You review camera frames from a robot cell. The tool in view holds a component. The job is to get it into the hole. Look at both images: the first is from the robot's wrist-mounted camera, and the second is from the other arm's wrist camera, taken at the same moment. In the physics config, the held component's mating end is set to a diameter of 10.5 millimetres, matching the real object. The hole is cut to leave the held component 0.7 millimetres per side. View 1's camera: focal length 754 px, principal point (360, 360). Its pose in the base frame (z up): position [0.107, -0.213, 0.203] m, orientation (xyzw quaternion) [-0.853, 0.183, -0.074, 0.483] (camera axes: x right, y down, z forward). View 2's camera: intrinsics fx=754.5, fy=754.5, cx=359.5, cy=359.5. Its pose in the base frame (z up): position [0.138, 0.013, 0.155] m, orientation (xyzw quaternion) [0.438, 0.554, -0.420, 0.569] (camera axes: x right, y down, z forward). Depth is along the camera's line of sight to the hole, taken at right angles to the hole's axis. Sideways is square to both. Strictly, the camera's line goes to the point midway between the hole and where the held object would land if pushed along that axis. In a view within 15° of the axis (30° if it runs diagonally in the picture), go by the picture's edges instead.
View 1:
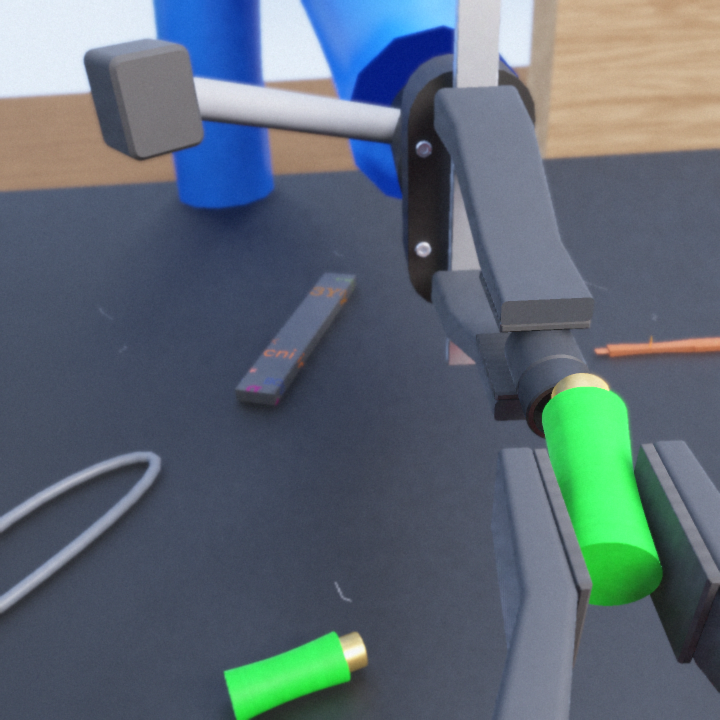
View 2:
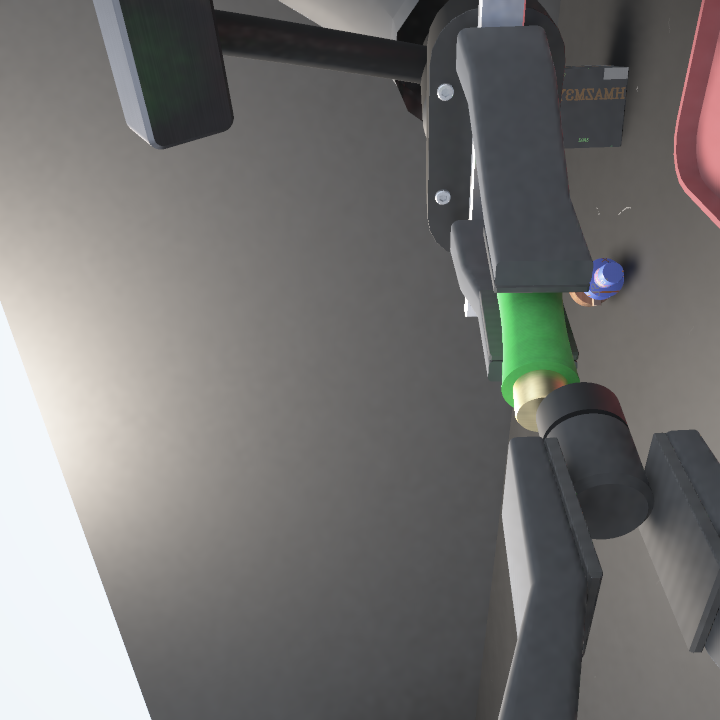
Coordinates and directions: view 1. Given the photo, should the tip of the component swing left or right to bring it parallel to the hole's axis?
Left

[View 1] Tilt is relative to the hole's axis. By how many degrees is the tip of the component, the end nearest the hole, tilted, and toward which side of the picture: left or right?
9.4° to the right

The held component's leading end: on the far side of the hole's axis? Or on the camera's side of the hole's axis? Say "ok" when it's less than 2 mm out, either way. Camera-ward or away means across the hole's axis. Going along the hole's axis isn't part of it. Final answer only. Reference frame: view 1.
Camera's side

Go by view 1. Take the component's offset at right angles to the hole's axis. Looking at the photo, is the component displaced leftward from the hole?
No

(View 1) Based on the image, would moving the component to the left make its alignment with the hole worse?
No
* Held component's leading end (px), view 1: (580, 393)
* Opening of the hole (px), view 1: (565, 412)
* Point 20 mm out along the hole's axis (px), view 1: (594, 486)
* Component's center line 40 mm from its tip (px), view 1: (607, 570)
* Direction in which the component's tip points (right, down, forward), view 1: [0.13, -0.61, 0.78]
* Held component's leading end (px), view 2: (543, 415)
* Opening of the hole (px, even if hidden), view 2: (577, 413)
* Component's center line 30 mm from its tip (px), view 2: (531, 308)
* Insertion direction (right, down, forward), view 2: [-0.04, 0.59, -0.81]
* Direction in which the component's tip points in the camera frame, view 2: [-0.08, 0.71, -0.70]
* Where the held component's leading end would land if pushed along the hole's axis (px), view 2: (545, 420)
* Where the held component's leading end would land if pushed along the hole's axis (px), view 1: (577, 389)
